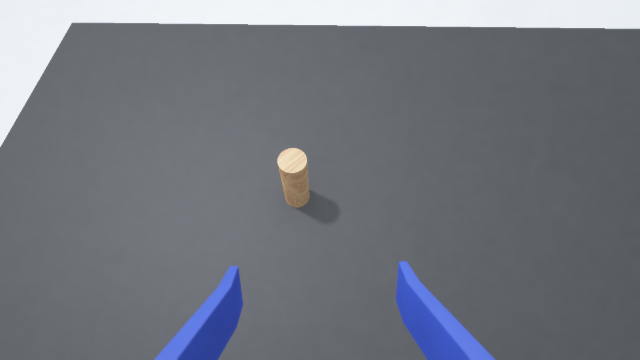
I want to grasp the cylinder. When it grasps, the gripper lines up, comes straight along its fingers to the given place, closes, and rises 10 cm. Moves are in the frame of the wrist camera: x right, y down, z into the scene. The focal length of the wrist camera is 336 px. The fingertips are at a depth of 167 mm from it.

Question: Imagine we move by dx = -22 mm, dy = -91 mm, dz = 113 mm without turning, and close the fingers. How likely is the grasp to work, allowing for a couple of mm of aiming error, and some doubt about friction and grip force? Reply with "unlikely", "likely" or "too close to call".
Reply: unlikely
